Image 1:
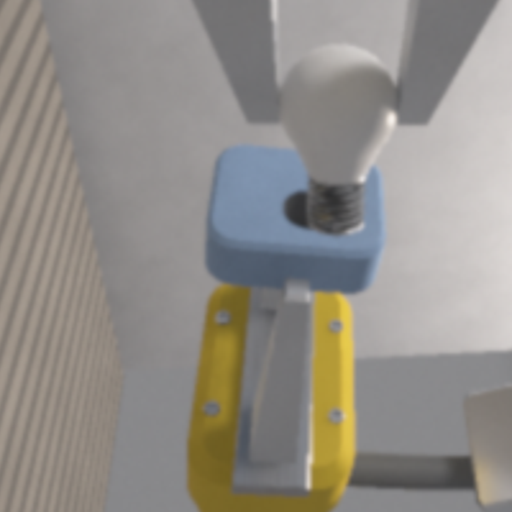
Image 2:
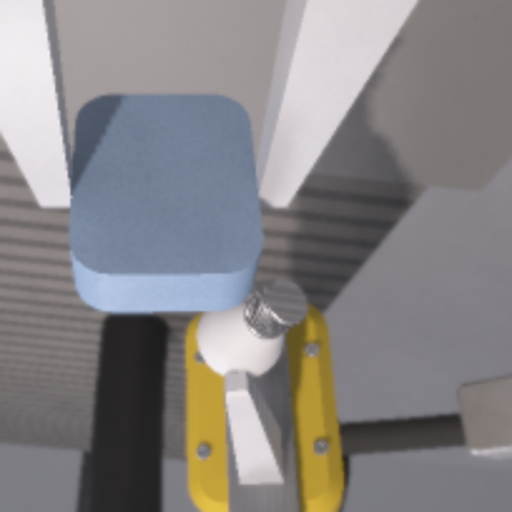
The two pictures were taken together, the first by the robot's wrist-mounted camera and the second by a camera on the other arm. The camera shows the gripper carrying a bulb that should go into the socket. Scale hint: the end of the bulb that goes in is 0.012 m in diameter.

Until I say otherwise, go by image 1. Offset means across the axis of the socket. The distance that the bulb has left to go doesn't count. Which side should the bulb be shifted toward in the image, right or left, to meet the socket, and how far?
Left, 6 mm
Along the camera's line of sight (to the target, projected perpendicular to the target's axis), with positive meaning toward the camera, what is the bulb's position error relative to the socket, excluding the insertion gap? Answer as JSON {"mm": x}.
{"mm": 25}
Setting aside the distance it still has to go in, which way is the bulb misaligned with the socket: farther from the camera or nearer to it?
Nearer
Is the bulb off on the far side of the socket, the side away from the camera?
No
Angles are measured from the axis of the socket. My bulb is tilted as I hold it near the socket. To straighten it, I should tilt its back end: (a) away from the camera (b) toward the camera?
b
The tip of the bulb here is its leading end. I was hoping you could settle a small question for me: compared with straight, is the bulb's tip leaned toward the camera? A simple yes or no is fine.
Yes
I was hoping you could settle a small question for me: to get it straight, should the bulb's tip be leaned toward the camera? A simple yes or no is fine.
No
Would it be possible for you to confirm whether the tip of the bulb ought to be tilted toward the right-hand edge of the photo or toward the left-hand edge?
It ought to be tilted toward the left-hand edge.
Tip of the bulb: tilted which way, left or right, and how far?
8° to the right
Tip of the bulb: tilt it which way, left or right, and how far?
8° to the left
